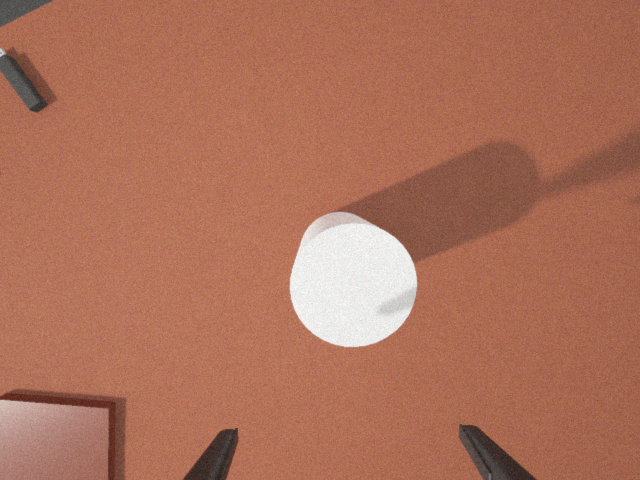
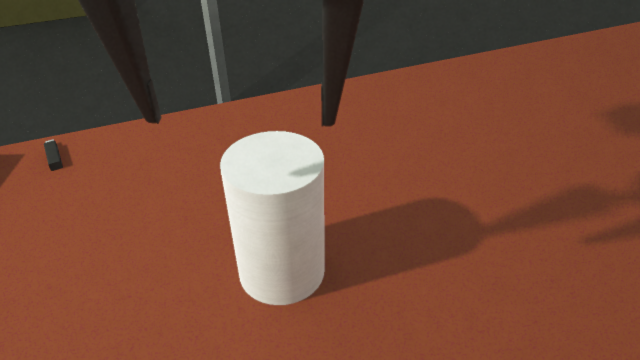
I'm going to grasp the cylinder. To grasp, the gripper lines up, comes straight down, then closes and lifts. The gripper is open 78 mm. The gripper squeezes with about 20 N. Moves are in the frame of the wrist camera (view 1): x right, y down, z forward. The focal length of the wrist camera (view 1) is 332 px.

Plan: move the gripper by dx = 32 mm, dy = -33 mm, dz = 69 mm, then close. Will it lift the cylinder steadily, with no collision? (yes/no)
no

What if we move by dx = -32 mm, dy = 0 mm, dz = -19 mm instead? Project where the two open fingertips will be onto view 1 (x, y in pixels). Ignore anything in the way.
(116, 470) and (379, 466)

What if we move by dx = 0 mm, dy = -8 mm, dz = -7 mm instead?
(233, 420) and (466, 416)

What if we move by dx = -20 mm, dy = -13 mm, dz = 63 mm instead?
(229, 343) and (373, 340)

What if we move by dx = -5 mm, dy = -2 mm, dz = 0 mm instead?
(225, 428) and (445, 424)

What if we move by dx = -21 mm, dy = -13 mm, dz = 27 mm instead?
(206, 366) and (385, 364)

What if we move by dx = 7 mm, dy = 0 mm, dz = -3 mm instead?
(255, 439) and (481, 435)
